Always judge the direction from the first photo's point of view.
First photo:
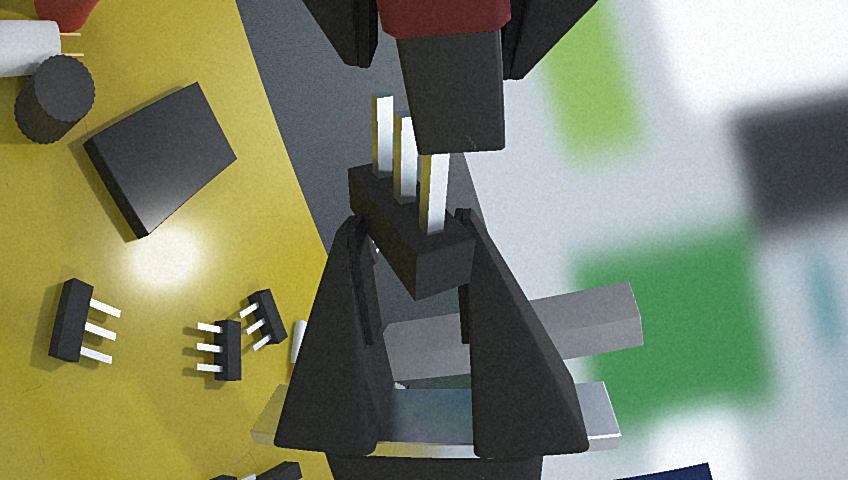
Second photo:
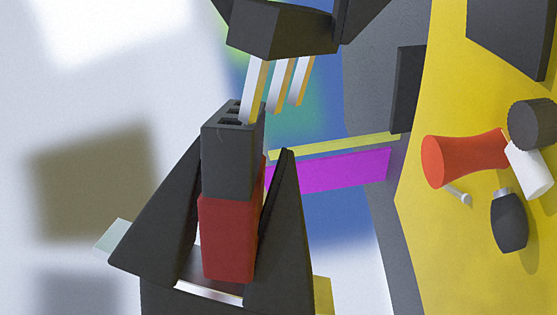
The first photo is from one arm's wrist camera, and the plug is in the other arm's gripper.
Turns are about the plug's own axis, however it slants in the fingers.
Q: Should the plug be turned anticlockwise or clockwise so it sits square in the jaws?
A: Clockwise

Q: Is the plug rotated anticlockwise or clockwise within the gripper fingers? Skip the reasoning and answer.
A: Anticlockwise

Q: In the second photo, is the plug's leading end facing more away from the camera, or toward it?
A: Away
